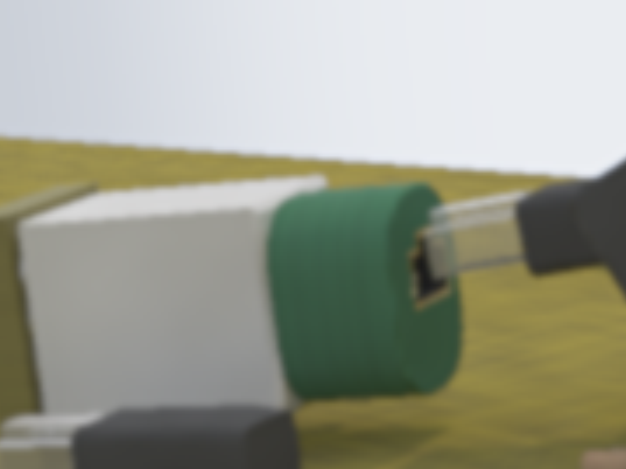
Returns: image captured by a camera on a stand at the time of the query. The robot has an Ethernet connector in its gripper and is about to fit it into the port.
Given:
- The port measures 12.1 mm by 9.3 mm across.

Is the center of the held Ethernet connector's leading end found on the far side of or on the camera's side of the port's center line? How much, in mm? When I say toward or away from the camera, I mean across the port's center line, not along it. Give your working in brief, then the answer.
Tip at [443, 248], port at [429, 272]
Gap along the axis ≈ 4.2 mm
Pushed straight in, it lands at [416, 250]
Its miss has a component of 11.6 px towards the camera
Scale that way ≈ 2.71 px/mm
Offset = 11.6 / 2.71 = 4.3 mm
Final answer: 4.3 mm to the camera's side
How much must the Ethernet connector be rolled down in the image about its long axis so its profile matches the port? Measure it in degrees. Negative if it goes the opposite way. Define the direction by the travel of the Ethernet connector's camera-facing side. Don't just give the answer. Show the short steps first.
Across its tip, its midline runs from [436, 218] to [450, 278]
Matched to the port, that would run from [436, 218] to [450, 278]
So it's rolled about 0°
Final answer: 0
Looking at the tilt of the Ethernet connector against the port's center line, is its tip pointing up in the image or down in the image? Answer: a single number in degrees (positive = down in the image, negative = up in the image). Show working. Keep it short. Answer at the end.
Tip at [443, 248]
10 mm back along its center line: [506, 236]
If it were straight, that would be at [508, 243]
The difference has a component of 6.9 px up in the image
At about 7.07 px/mm, that's 6.9 / 7.07 = 1.0 mm
Its back end leans asin(1.0 / 10) = 6° that way, so its tip points down in the image
Final answer: 6
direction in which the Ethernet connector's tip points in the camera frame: [-0.90, 0.16, 0.41]
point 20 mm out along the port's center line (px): [559, 263]
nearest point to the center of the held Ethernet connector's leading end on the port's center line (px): [456, 270]
